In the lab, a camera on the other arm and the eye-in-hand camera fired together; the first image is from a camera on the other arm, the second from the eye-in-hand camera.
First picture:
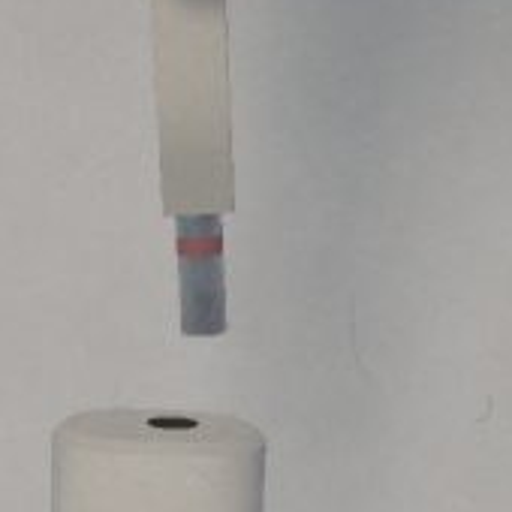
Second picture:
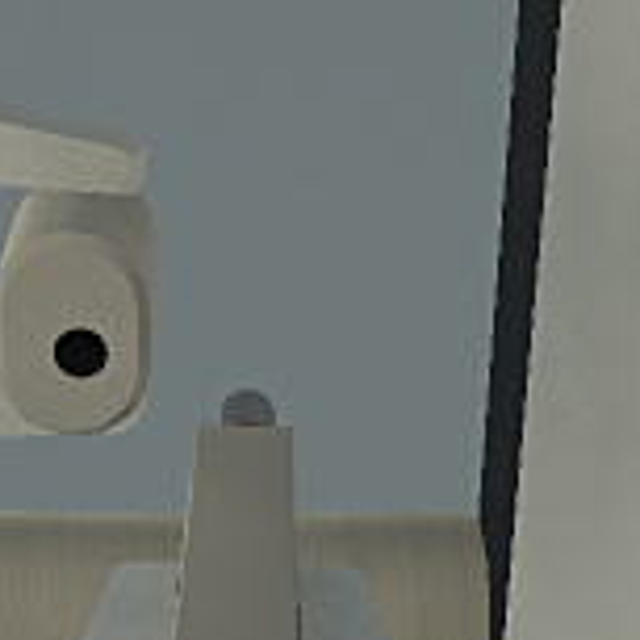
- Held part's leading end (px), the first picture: (204, 332)
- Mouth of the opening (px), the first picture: (172, 422)
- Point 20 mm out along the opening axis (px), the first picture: (178, 246)
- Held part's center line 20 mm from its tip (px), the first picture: (196, 169)
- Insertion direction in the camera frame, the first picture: [-0.03, 0.97, 0.24]
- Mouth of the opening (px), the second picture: (80, 353)
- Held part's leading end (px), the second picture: (247, 413)
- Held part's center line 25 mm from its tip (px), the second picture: (242, 504)
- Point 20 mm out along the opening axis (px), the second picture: (65, 432)
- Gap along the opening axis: 7.2 mm
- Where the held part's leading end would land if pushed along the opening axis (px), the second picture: (247, 385)
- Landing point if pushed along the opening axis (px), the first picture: (201, 388)
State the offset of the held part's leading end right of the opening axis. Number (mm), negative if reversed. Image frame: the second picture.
18.4
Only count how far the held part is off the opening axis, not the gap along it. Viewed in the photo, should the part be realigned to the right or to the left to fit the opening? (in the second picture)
Left
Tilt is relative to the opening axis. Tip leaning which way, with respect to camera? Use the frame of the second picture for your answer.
Away from the camera.
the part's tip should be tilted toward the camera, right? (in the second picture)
yes
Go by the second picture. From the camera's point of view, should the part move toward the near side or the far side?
Toward the near side.
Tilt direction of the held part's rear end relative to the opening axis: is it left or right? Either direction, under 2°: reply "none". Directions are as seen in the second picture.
none
